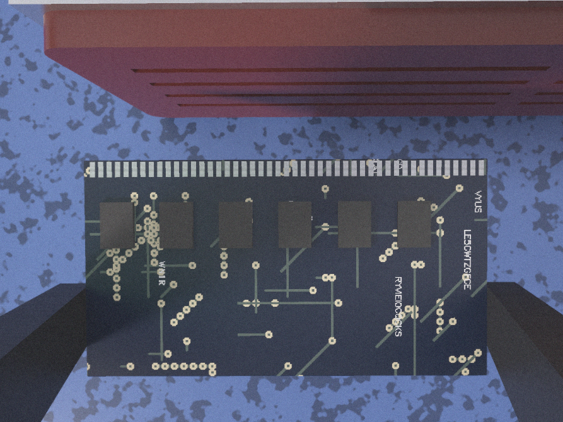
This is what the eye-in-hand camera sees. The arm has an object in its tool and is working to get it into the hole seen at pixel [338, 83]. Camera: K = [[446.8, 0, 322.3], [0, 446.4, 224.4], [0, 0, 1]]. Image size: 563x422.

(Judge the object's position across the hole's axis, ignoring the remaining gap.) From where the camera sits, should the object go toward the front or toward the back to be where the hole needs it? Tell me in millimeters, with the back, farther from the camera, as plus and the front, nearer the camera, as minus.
+8.4 mm

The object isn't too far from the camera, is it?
No, it isn't.

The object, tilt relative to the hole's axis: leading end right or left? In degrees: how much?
0 degrees

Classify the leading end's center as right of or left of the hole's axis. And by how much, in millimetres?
13.2 mm left
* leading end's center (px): (285, 159)
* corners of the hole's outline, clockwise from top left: (154, 82), (524, 80), (519, 83), (158, 86)
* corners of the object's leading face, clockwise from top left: (94, 160), (477, 158), (474, 159), (97, 161)
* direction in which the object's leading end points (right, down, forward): [0.00, -1.00, -0.02]
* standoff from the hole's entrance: 20.6 mm
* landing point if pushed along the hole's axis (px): (285, 72)
